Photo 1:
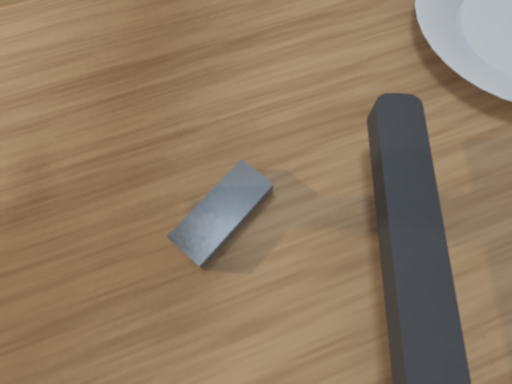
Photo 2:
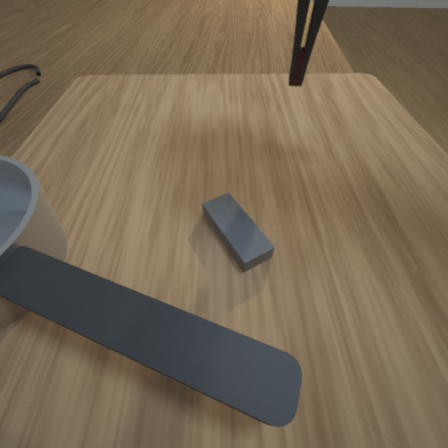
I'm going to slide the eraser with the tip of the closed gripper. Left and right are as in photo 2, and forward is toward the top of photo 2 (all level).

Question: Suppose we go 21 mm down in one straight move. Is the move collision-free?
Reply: Yes.
